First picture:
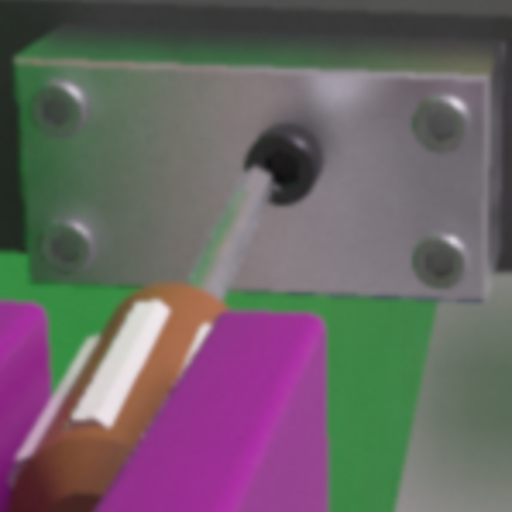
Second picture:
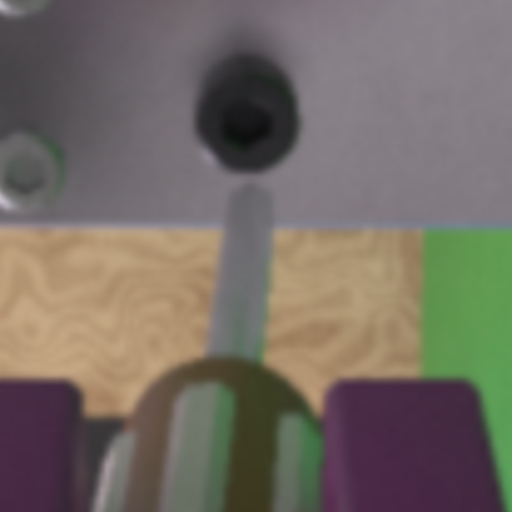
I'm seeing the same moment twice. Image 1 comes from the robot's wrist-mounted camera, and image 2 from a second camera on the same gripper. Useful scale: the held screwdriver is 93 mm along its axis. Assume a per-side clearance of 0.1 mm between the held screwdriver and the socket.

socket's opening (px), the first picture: [279, 170]
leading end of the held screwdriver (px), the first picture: [256, 183]
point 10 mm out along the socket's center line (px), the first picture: [265, 192]
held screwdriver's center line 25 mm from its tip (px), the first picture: [223, 250]
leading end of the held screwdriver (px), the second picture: [251, 204]
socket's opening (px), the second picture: [247, 125]
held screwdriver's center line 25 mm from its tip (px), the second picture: [240, 303]
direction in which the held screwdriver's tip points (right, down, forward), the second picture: [0.05, -0.40, 0.92]
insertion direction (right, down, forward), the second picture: [0.00, -0.42, 0.91]
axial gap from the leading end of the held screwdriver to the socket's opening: 14.8 mm
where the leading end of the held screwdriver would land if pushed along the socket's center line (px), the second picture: [249, 151]
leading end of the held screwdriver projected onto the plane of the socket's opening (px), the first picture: [278, 152]
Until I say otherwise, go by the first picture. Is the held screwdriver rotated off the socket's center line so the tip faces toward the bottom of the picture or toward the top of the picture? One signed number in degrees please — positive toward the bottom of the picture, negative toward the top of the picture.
-1
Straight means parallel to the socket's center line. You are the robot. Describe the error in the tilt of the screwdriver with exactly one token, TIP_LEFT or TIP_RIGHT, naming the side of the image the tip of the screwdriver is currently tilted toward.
TIP_LEFT
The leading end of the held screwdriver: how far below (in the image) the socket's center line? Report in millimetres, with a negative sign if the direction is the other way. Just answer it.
-2.2
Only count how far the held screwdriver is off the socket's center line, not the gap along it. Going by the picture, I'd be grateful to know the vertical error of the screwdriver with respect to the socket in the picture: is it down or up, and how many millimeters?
Up, 2.2 mm
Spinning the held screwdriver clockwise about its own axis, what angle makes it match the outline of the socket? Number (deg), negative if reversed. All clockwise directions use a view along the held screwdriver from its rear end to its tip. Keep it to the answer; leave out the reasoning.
0
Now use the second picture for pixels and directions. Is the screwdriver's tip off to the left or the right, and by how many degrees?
The right, 3°
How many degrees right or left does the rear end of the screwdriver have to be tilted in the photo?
3° right.
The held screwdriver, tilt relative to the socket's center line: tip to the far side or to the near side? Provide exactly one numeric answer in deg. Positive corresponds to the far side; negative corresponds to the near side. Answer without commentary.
1
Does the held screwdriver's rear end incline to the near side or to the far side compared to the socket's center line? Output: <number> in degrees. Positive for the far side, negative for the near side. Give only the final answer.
-1
